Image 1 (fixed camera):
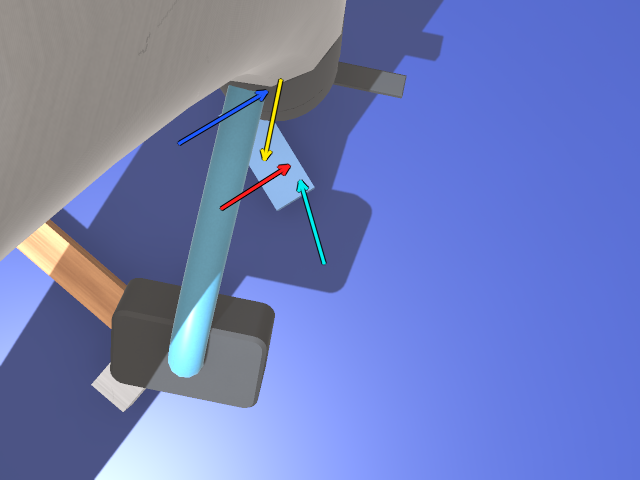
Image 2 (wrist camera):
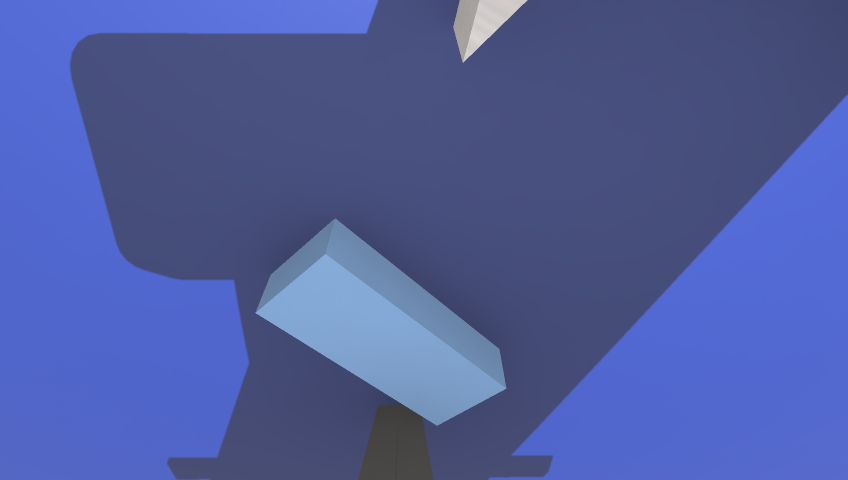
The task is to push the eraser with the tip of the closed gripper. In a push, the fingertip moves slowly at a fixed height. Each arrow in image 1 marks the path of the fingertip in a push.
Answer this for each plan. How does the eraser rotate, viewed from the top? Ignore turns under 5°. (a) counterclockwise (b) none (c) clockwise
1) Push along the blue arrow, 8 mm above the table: c
